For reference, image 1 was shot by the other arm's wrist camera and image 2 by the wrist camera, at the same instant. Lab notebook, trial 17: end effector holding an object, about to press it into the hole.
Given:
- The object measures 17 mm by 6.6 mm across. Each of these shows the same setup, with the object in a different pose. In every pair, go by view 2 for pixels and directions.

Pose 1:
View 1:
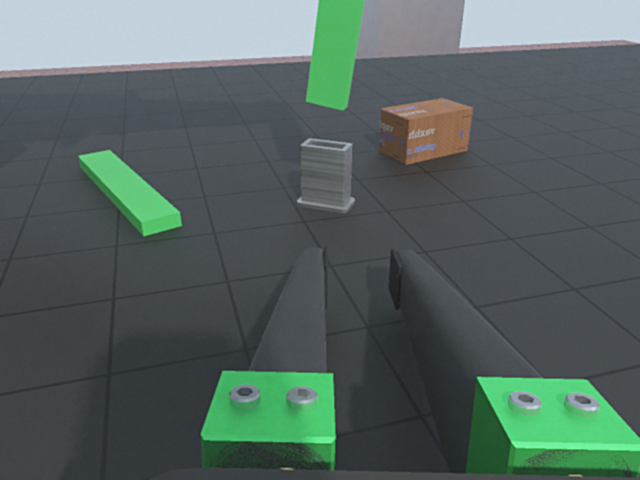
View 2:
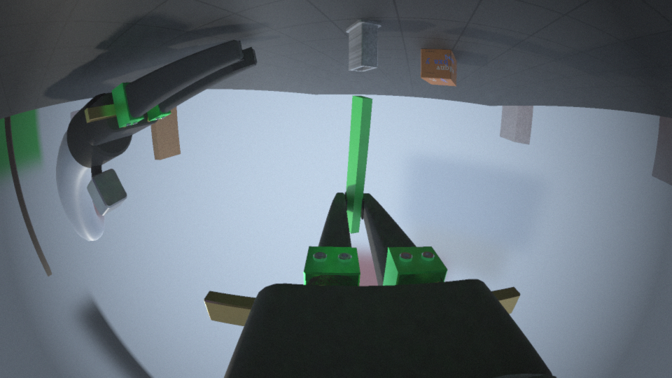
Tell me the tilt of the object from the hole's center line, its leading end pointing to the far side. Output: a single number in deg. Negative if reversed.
-7

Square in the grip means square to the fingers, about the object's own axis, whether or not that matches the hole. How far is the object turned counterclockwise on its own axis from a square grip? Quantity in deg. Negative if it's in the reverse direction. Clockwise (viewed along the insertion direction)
-18

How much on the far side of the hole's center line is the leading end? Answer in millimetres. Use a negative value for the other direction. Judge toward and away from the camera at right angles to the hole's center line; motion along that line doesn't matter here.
-0.1

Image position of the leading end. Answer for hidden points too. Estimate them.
(362, 96)

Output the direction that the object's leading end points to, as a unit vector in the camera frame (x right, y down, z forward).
[0.05, -0.89, -0.45]

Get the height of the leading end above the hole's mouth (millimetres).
18.3 mm

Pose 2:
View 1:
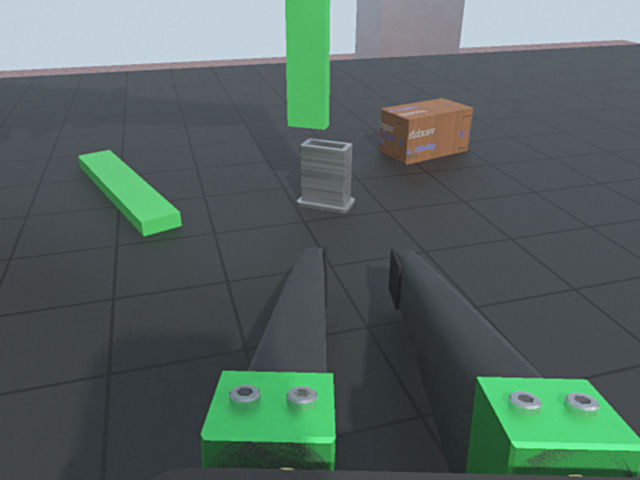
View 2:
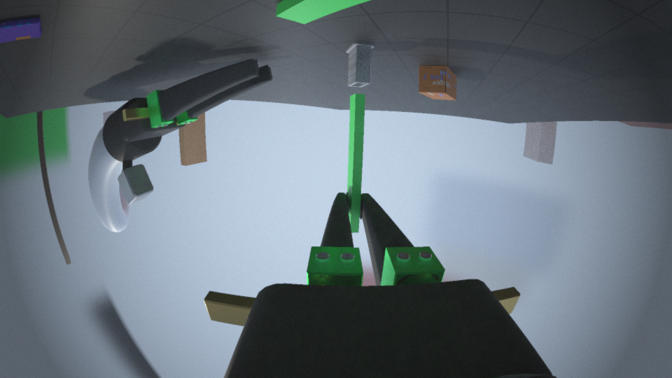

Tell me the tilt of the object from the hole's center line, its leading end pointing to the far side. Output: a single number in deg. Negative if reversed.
0

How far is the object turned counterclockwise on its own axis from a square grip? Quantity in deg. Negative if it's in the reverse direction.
-9

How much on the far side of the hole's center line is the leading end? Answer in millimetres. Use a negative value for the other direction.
-8.1

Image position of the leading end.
(357, 95)

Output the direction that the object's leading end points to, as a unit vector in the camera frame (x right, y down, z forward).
[0.02, -0.96, -0.27]

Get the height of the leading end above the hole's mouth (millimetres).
8.8 mm

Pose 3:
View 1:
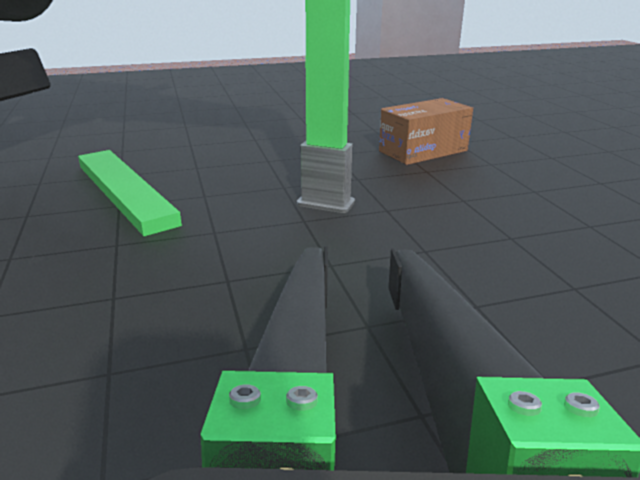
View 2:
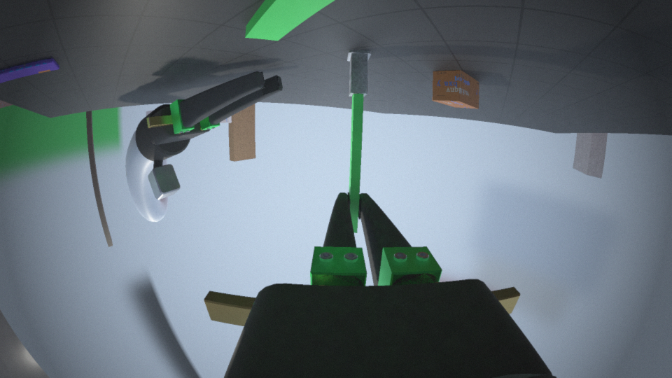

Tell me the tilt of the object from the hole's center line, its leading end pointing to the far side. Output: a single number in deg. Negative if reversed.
0

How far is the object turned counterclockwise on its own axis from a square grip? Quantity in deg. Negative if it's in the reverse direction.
0

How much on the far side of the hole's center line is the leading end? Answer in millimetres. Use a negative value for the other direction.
0.0

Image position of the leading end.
(357, 95)

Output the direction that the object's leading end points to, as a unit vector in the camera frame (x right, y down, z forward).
[0.03, -0.96, -0.27]

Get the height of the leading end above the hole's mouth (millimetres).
0.2 mm

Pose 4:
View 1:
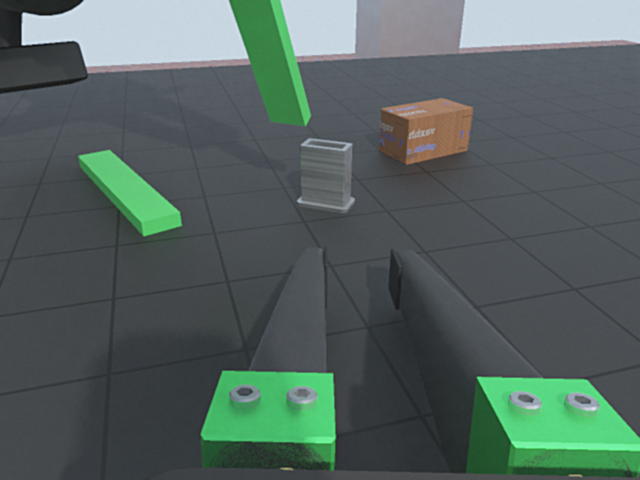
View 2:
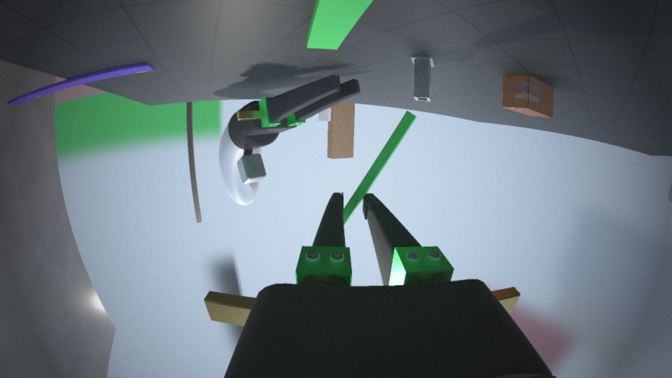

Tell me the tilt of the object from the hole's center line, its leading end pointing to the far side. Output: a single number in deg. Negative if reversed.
-2

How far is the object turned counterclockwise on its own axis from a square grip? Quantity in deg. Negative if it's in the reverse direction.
+24

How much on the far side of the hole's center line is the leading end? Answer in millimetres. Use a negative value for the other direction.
-14.6

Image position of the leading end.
(412, 113)

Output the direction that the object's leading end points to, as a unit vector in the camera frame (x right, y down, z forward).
[0.48, -0.78, -0.41]

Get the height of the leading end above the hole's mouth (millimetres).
11.8 mm
